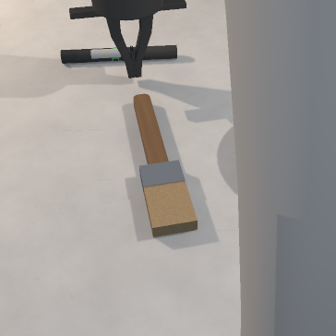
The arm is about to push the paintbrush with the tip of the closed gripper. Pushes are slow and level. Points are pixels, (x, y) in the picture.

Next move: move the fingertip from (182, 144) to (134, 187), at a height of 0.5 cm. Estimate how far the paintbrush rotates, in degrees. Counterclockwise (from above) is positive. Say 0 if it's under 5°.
0
